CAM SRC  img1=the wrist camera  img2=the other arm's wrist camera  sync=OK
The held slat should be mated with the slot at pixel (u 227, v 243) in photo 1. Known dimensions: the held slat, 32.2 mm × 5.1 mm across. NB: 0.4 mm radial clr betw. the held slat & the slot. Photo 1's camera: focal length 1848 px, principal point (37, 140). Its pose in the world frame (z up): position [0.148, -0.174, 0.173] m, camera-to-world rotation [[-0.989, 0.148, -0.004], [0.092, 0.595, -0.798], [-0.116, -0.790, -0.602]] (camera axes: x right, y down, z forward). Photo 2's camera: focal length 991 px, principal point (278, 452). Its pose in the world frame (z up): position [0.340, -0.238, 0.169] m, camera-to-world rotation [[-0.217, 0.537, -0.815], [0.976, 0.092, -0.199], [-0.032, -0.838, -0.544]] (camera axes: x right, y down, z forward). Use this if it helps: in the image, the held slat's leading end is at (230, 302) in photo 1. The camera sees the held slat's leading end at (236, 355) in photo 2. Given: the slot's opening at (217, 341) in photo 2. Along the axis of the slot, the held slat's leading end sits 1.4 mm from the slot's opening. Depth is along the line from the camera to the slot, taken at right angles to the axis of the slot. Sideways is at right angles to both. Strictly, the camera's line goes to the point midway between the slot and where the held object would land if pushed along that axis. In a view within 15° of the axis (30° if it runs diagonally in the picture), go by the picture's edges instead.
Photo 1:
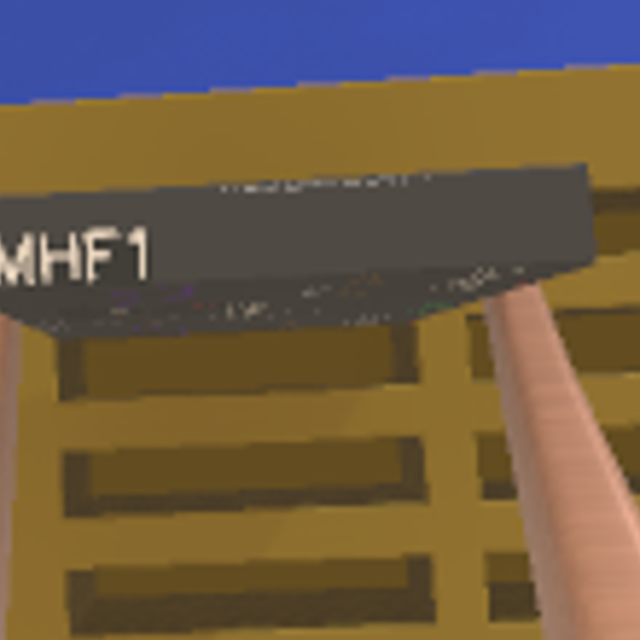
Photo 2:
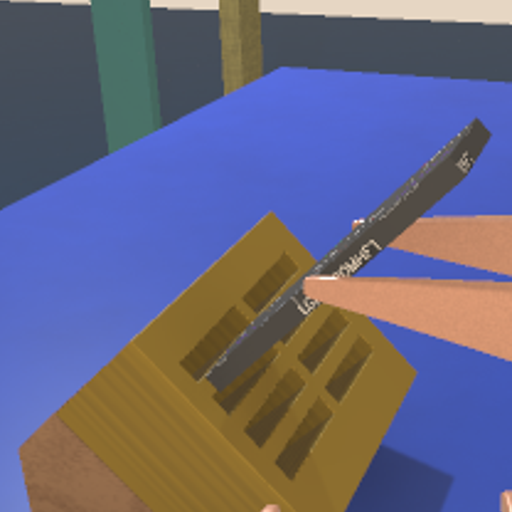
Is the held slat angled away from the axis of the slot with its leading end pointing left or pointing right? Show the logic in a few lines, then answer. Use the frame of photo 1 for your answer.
Leading end at (230, 302)
50 mm back along its center line: (253, 265)
If it were straight, that would be at (221, 274)
The difference has a component of 32.0 px right
At about 15.46 px/mm, that's 32.0 / 15.46 = 2.1 mm
Its rear end leans asin(2.1 / 50) = 2° that way, so its leading end points left
Final answer: left
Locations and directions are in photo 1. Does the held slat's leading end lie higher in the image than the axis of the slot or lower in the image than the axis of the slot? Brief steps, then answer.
Leading end at (230, 302), slot at (227, 243)
Gap along the axis ≈ 1.4 mm
Pushed straight in, it lands at (230, 303)
Its miss has a component of 59.8 px down in the image
Scale that way ≈ 10.8 px/mm
Offset = 59.8 / 10.8 = 5.5 mm
Final answer: lower
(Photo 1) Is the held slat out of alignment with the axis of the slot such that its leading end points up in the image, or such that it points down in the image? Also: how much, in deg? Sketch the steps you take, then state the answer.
Leading end at (230, 302)
50 mm back along its center line: (253, 265)
If it were straight, that would be at (221, 274)
The difference has a component of 9.6 px up in the image
At about 15.39 px/mm, that's 9.6 / 15.39 = 0.6 mm
Its rear end leans asin(0.6 / 50) = 1° that way, so its leading end points down in the image
Final answer: 1° down
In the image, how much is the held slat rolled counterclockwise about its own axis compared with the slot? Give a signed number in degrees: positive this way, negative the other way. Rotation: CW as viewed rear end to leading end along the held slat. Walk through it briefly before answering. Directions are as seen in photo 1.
Across its leading end, its midline runs from (55, 311) to (407, 293)
Matched to the slot, that would run from (55, 311) to (407, 293)
So it's rolled about 0°
Final answer: 0
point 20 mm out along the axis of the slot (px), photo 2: (269, 295)
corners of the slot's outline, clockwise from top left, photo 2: (235, 305), (251, 322), (198, 382), (180, 363)
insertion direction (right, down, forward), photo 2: [-0.64, 0.47, 0.60]
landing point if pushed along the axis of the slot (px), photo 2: (233, 358)
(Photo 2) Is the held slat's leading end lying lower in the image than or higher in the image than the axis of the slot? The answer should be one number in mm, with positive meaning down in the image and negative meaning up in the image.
5.5
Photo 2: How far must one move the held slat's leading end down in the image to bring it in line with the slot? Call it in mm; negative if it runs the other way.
-5.5
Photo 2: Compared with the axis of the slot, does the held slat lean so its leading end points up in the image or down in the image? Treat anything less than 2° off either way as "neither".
neither
